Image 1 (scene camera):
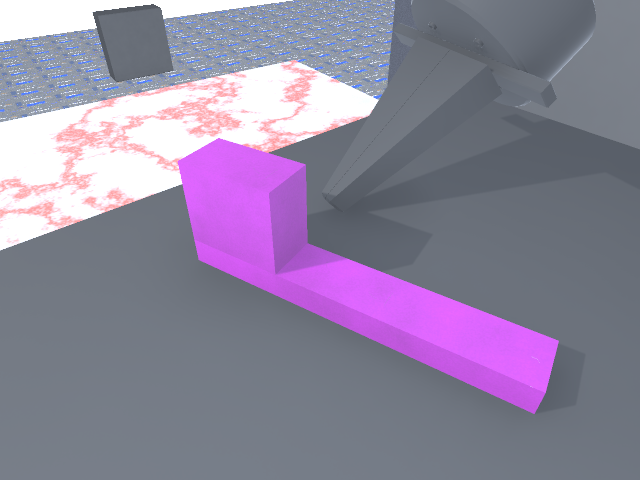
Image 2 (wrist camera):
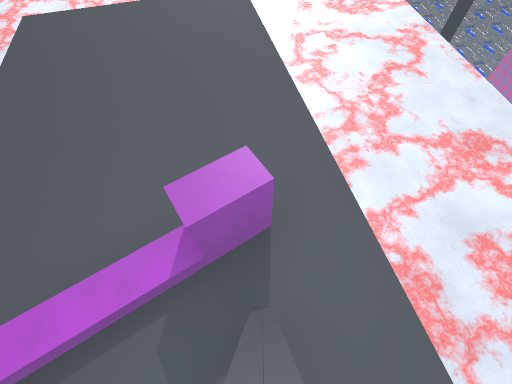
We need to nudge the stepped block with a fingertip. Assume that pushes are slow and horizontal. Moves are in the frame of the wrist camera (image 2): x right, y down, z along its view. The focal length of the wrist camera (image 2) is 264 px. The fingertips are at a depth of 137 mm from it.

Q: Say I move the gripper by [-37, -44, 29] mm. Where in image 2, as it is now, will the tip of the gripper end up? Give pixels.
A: [201, 223]

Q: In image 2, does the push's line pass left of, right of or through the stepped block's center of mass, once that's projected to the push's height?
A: Right of it

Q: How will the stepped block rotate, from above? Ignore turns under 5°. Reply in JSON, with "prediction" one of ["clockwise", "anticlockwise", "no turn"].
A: {"prediction": "anticlockwise"}
